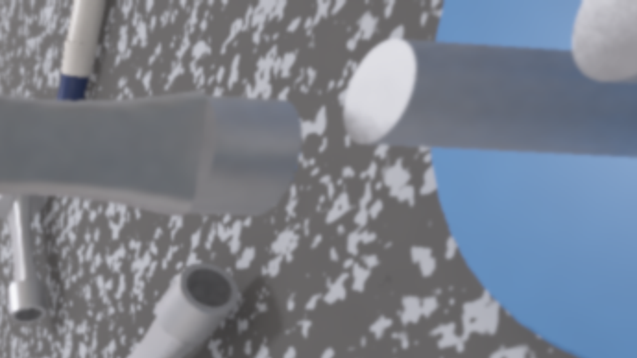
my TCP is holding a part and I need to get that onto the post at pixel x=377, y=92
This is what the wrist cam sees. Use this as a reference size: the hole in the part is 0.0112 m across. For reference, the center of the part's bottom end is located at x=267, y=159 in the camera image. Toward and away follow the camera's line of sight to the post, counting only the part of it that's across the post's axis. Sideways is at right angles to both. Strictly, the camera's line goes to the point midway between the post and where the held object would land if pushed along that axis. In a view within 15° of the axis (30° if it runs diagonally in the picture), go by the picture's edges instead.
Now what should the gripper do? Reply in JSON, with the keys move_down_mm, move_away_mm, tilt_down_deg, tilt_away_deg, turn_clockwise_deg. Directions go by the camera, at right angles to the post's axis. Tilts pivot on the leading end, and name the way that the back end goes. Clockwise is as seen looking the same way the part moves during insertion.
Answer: {"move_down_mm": -8.2, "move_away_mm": -17.1, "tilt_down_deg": 0, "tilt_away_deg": 0, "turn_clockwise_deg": 0}
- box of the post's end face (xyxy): [343, 39, 415, 143]
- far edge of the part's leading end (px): x=239, y=155
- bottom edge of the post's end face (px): x=362, y=143
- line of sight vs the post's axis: 54°
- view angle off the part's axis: 59°
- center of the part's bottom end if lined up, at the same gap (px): x=369, y=92
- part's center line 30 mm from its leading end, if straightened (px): x=60, y=149
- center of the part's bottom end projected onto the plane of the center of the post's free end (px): x=274, y=159
